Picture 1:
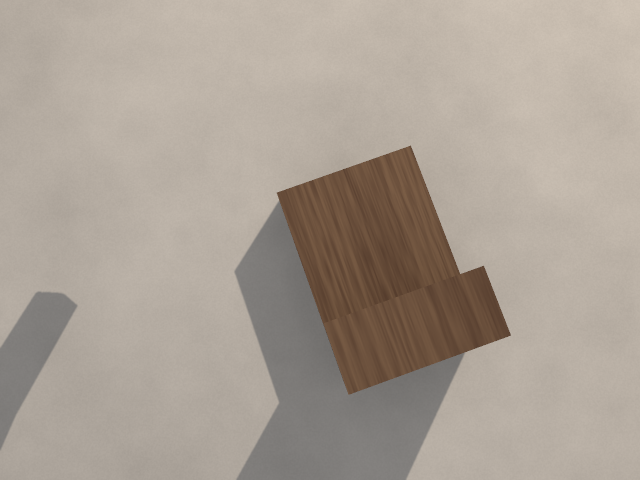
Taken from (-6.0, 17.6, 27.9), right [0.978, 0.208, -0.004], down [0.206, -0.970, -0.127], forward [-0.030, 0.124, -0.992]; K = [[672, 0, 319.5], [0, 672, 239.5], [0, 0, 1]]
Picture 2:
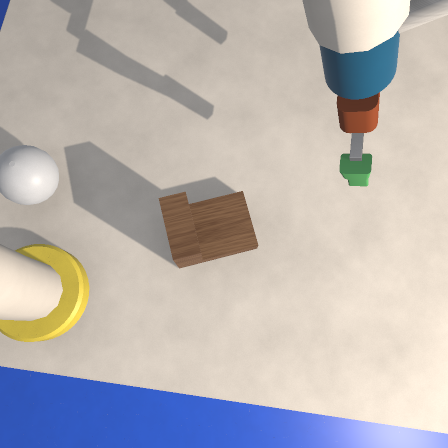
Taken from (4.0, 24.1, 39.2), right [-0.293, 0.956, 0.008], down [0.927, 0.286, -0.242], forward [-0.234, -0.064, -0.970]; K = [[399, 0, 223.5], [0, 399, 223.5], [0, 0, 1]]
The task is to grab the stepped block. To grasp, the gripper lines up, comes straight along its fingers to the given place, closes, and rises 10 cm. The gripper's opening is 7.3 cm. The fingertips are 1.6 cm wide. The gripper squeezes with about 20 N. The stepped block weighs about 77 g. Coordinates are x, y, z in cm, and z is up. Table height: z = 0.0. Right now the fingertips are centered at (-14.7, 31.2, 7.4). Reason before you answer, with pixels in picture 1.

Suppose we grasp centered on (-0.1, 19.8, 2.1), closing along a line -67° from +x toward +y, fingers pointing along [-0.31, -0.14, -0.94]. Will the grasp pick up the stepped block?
Open fingertips: (462, 211) and (505, 399)
Their height above the table: 2.1 cm
Way in: clear.
The fingers overlap it by 1.5 cm from their tips.
Width at the pads: 2.4 cm
Once gripped, the pads press on it head-on.
Weight: about 77 g
Center of mass: (389, 289)
The pads can hold that.
Answer: Yes
